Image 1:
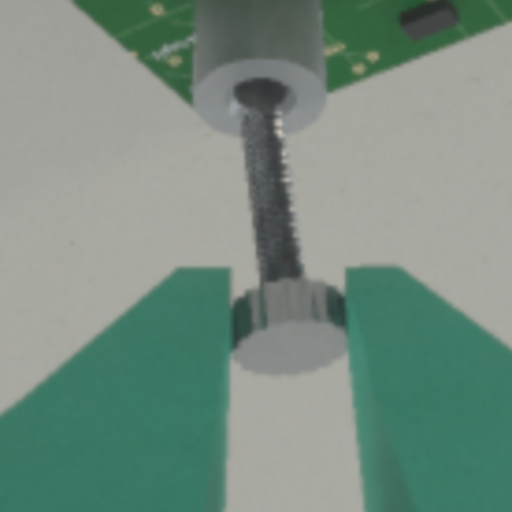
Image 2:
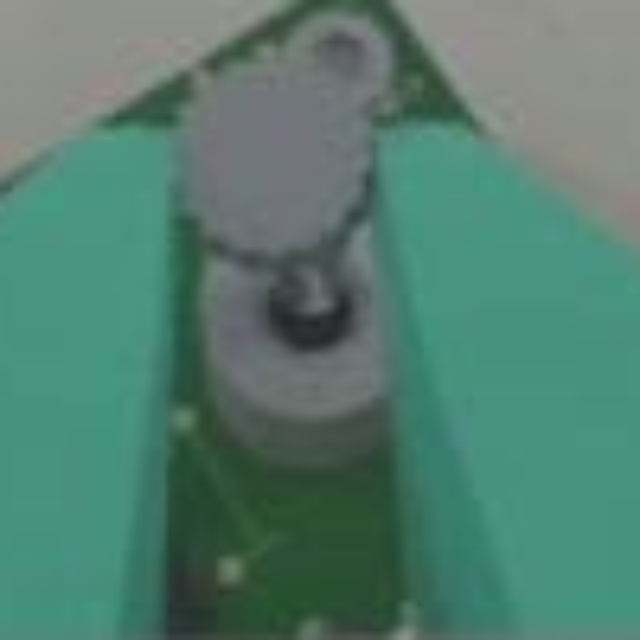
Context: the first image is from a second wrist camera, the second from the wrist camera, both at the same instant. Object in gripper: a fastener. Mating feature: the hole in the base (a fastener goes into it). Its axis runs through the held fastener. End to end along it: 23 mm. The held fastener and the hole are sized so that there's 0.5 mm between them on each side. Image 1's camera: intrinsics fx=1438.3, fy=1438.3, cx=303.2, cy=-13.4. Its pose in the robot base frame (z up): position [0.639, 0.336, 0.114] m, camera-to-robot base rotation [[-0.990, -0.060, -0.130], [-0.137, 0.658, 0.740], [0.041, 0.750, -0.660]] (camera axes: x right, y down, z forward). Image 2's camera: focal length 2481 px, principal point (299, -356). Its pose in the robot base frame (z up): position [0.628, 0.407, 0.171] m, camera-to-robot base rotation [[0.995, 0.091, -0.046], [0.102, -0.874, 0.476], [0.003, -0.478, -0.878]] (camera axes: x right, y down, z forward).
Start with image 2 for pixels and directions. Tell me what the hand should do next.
Swing the fastener's rear end 5 degrees right, pivoting on its tip. Shift the fastener 1 mm toward the bottom of the picture. Then push it straight in.
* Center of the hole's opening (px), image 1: (260, 100)
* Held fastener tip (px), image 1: (261, 118)
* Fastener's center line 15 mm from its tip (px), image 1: (280, 263)
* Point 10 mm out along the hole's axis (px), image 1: (262, 193)
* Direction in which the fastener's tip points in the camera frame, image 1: [-0.13, -0.75, 0.65]
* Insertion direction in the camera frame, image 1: [-0.04, -0.75, 0.66]
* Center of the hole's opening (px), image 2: (311, 304)
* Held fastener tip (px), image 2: (310, 279)
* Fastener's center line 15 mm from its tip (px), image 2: (285, 201)
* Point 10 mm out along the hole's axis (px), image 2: (312, 256)
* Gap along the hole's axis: 1 mm
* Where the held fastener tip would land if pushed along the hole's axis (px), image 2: (309, 286)
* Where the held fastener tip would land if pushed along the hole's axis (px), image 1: (261, 106)
